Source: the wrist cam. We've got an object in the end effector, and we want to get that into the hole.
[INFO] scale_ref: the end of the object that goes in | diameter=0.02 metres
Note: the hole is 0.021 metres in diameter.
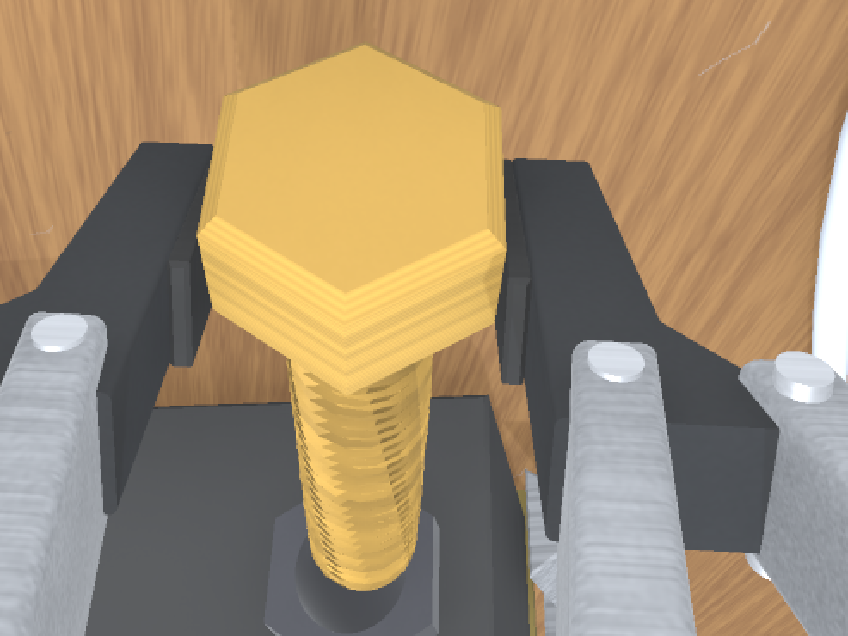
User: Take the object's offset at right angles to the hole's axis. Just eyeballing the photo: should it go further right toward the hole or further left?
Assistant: It should go further left.
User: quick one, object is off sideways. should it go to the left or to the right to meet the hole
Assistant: to the left
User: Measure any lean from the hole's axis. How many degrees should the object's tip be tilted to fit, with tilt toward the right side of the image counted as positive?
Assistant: 12°
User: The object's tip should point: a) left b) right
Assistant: b
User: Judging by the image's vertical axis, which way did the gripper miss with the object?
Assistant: Up
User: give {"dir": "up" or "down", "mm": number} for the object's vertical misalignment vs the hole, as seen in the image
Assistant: {"dir": "up", "mm": 3.5}
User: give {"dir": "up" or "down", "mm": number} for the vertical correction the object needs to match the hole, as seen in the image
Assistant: {"dir": "down", "mm": 3.5}
